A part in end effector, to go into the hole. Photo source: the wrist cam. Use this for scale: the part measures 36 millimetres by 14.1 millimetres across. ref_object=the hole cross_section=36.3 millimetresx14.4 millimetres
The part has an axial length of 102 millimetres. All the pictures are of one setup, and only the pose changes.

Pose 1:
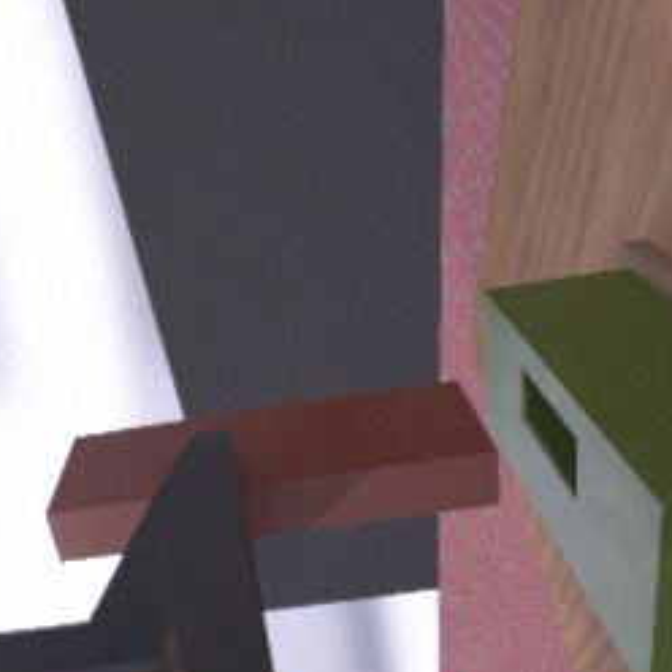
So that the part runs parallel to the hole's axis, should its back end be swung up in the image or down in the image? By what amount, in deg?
0.0°

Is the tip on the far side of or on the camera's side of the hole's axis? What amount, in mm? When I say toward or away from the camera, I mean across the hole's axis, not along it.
0.0 mm

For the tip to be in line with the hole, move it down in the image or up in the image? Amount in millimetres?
0.0 mm

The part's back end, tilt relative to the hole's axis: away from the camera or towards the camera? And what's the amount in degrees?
0.1° away

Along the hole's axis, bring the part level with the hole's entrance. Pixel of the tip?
x=546, y=428

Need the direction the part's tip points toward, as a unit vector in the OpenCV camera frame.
[0.99, -0.15, -0.07]

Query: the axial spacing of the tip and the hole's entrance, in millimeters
16.5

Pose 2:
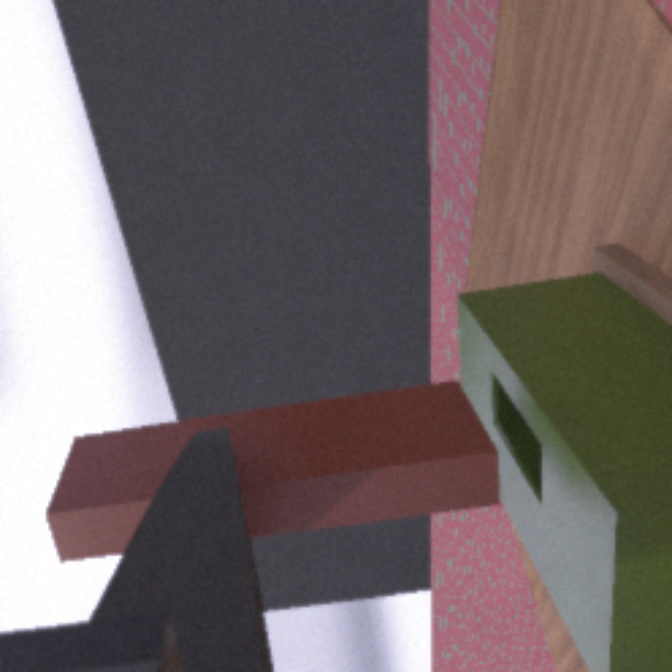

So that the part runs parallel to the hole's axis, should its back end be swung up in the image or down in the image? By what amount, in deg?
0.0°

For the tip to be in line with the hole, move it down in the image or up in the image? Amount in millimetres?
0.0 mm

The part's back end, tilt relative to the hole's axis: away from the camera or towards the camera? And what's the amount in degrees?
0.0°

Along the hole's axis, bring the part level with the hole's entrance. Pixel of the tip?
x=514, y=432

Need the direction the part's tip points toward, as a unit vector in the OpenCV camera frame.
[0.99, -0.15, -0.07]

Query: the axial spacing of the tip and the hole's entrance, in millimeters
8.9
